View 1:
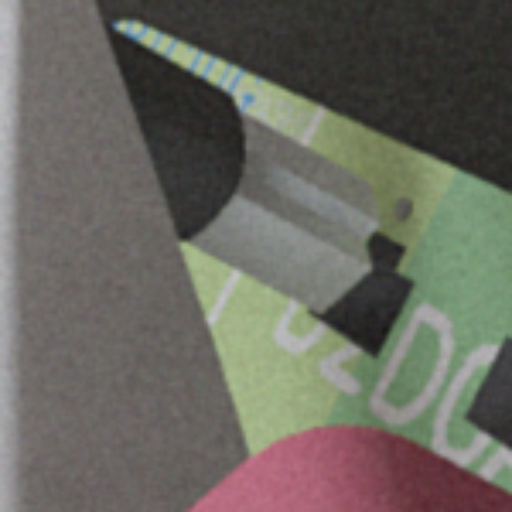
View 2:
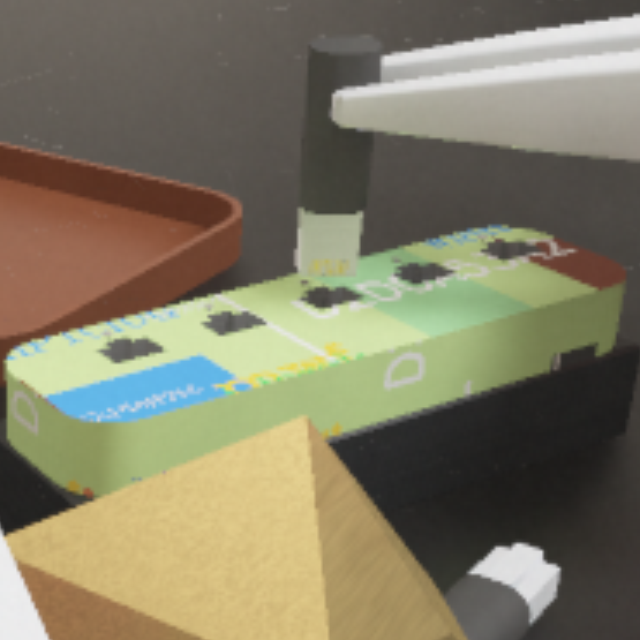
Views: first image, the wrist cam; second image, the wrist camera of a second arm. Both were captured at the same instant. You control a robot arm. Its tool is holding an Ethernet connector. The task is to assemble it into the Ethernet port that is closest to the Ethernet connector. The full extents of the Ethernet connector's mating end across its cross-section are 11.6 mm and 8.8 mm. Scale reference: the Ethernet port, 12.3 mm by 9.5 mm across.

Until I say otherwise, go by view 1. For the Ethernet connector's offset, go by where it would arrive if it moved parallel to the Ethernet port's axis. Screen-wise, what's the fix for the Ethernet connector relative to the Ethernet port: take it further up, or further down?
Take it further down on the screen.
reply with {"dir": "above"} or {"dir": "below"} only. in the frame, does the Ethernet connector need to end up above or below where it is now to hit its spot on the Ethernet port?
{"dir": "below"}
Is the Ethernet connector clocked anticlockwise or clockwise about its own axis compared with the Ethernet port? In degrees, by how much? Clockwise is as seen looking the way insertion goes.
Clockwise, 32°
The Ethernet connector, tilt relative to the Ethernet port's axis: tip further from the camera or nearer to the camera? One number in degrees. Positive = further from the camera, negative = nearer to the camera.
0
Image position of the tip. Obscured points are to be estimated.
(336, 242)
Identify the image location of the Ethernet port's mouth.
(359, 298)
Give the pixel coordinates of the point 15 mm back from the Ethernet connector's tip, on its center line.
(201, 169)
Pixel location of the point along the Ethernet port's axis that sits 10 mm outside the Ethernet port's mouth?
(272, 249)
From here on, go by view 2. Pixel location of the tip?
(325, 270)
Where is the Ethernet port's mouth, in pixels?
(331, 297)
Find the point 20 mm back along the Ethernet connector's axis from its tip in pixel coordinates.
(333, 182)
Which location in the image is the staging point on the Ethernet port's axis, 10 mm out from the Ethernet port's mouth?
(335, 254)
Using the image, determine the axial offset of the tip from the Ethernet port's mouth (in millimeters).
5.1 mm
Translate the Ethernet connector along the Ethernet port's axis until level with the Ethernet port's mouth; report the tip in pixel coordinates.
(323, 292)
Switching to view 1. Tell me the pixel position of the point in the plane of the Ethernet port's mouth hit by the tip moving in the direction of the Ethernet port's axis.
(379, 267)
